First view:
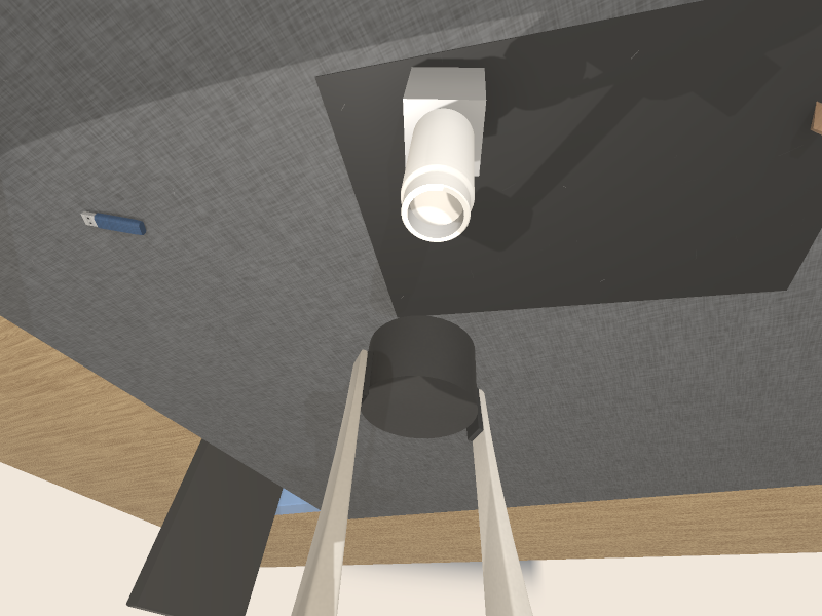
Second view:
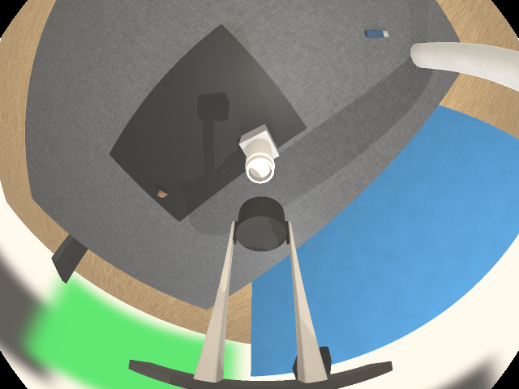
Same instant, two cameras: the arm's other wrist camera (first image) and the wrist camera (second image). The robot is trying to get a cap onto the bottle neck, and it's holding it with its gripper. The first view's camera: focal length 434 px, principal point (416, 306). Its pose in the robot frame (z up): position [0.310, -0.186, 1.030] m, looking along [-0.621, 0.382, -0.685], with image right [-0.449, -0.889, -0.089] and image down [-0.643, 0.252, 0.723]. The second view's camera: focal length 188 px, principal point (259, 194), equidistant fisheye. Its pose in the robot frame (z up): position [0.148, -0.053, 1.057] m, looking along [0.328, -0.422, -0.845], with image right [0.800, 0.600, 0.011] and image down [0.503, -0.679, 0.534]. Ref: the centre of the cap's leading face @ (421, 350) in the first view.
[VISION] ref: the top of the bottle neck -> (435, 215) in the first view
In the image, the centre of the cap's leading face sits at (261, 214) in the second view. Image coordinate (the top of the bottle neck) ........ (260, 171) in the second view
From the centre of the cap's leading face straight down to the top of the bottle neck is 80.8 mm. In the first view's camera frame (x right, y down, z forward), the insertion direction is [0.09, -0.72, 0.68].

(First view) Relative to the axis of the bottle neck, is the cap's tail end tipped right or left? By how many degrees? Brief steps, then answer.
Leading end at (421, 350)
20 mm back along its center line: (418, 401)
If it were straight, that would be at (416, 401)
The difference has a component of 1.9 px right
At about 3.2 px/mm, that's 1.9 / 3.2 = 0.6 mm
Its tail end leans asin(0.6 / 20) = 2° that way, so its leading end points left
So: Right, 2°
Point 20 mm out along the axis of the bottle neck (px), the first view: (432, 241)
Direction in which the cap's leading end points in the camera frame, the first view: [0.06, -0.72, 0.70]
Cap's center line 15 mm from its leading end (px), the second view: (261, 227)
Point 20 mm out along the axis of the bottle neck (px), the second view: (260, 179)
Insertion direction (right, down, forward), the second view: [-0.01, -0.53, 0.85]
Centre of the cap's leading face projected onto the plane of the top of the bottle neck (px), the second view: (260, 171)
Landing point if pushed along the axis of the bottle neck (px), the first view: (435, 215)
